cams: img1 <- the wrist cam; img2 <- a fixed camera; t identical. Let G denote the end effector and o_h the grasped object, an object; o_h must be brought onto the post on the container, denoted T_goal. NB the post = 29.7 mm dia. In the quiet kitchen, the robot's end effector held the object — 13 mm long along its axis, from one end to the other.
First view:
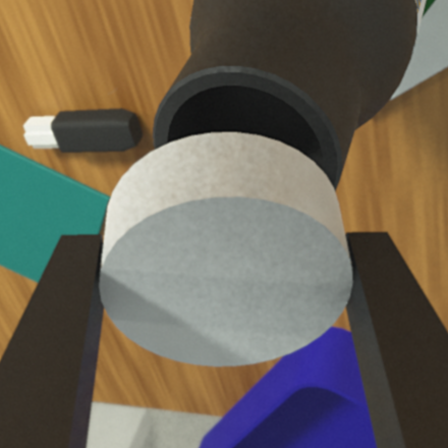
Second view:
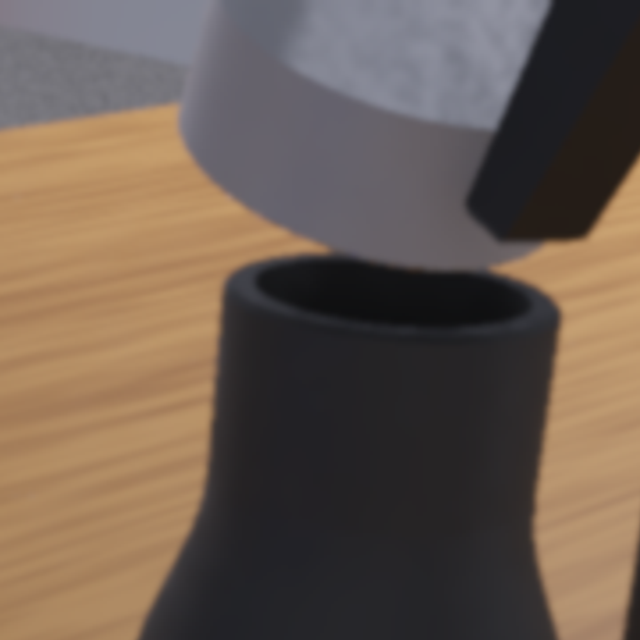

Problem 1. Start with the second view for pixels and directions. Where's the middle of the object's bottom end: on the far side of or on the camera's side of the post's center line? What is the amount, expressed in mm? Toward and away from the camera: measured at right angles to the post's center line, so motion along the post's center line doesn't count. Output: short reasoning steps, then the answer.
The second view: leading end at [369, 164], post at [392, 291]
The first view: leading end at [222, 226], post at [243, 157]
Let g be the gap along the axis, d the offset away from the second view's camera, and s the offset to the right in the second view
s ≈ -3.1 mm
In the second view it looks 10.2 mm out along the axis: 0.97 g + 0.24 d = 10.2
In the first view it looks 1.5 mm across the axis (right is positive): -0.92 d + 0.38 s = 1.5
Solving: g = 11.2 mm, d = -2.9 mm
Answer: 2.9 mm to the camera's side

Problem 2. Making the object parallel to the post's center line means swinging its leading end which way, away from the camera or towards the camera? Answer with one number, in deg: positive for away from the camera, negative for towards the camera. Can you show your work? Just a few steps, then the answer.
If it were straight, the object would be seen about 79° from end-on
It's seen about 64° from end-on
Its rear end leans 79 - 64 = 15° towards the camera, so its leading end points away from the camera
Answer: -15

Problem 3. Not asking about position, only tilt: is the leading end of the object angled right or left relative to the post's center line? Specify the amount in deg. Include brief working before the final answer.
Leading end at [369, 164]
10 mm back along its center line: [404, 55]
If it were straight, that would be at [382, 42]
The difference has a component of 23.1 px right
At about 12.2 px/mm, that's 23.1 / 12.2 = 1.9 mm
Its rear end leans asin(1.9 / 10) = 11° that way, so its leading end points left
Answer: 11° left
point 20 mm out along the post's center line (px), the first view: [203, 244]
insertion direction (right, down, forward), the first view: [0.30, -0.69, 0.66]
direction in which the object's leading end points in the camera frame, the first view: [-0.01, -0.74, 0.68]
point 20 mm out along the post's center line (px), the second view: [419, 55]
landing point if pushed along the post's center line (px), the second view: [355, 296]
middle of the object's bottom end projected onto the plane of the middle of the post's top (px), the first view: [243, 179]
